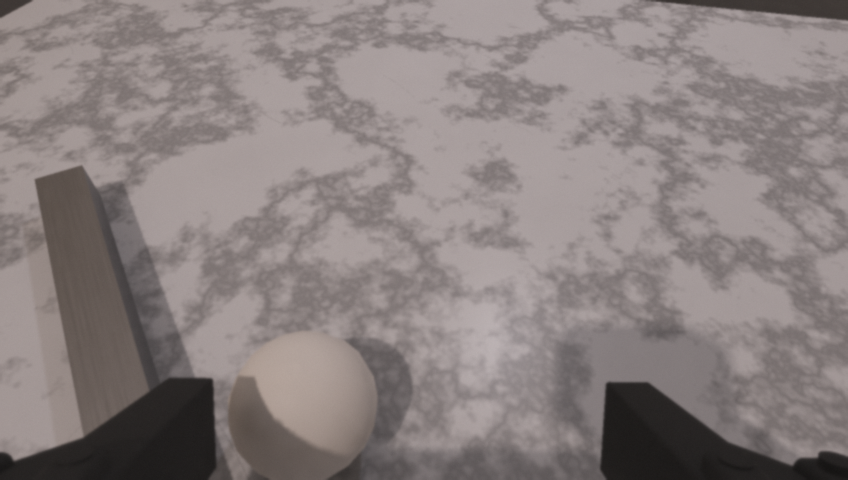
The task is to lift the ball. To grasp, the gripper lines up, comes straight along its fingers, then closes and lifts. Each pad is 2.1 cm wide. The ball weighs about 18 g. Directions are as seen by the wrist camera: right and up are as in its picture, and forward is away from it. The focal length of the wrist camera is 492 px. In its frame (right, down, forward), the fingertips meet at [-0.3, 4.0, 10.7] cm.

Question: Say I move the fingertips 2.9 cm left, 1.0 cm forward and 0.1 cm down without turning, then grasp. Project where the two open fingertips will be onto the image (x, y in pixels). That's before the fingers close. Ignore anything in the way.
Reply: [107, 411] and [464, 414]

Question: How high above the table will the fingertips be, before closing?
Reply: 3.2 cm

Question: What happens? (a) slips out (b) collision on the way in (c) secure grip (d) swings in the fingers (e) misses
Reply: a
